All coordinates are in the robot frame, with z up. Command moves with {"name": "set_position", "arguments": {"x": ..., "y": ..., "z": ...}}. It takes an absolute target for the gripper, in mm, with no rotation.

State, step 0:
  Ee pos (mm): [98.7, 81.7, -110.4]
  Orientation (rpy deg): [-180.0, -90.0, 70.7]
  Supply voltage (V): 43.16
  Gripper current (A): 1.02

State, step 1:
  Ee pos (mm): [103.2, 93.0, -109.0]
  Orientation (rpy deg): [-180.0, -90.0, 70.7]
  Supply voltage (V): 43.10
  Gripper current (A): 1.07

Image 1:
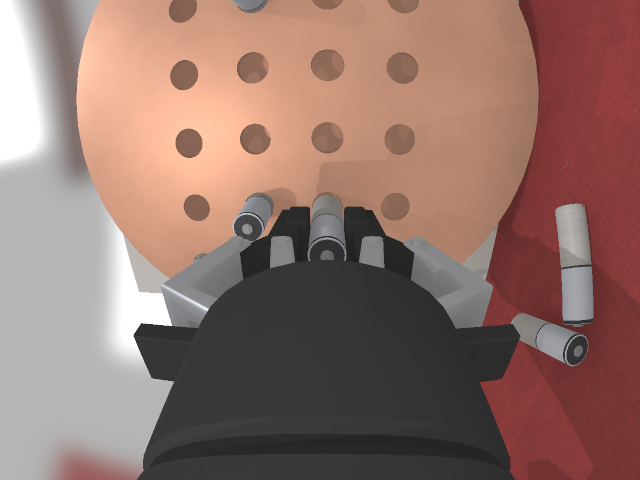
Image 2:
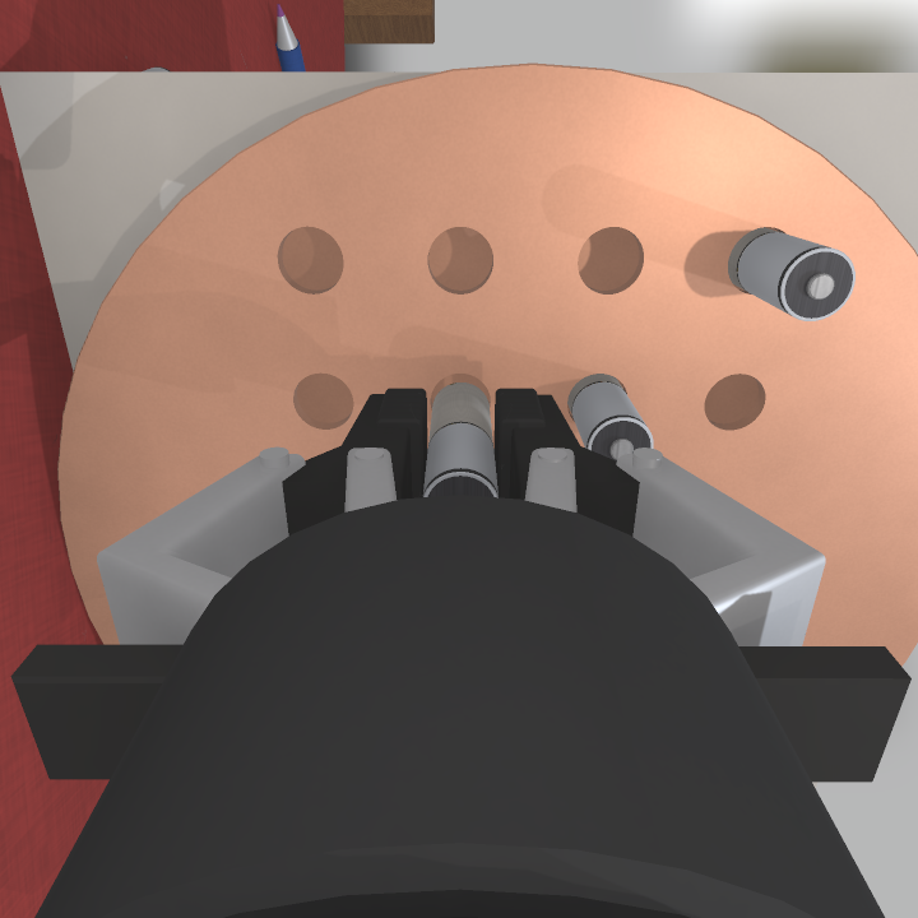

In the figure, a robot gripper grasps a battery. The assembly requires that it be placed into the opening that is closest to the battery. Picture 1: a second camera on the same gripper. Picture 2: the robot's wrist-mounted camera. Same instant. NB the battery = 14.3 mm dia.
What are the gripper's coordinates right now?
[103.2, 93.0, -109.0]
